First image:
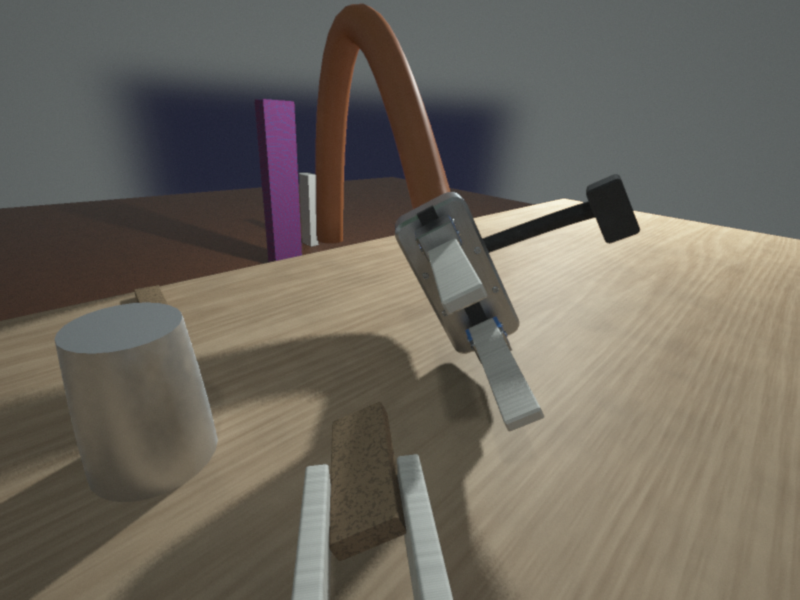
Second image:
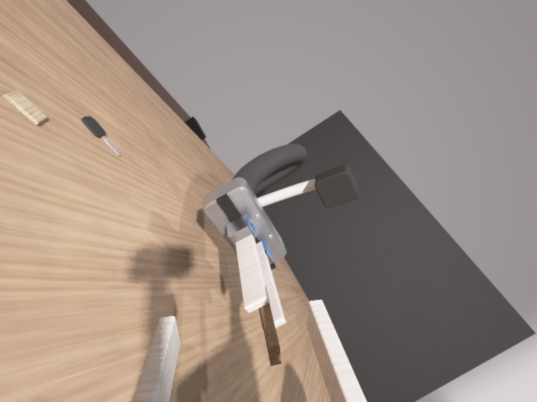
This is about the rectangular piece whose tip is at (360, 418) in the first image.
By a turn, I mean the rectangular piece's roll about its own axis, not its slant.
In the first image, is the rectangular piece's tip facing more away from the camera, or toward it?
Away
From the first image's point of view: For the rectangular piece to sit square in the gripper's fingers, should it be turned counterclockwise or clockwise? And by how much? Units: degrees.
Clockwise, 21.7 degrees
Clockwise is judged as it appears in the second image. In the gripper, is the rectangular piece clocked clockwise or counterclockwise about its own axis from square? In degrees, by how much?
Clockwise, 21.7 degrees
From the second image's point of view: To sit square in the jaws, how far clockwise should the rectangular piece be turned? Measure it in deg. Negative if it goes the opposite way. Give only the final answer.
-21.7
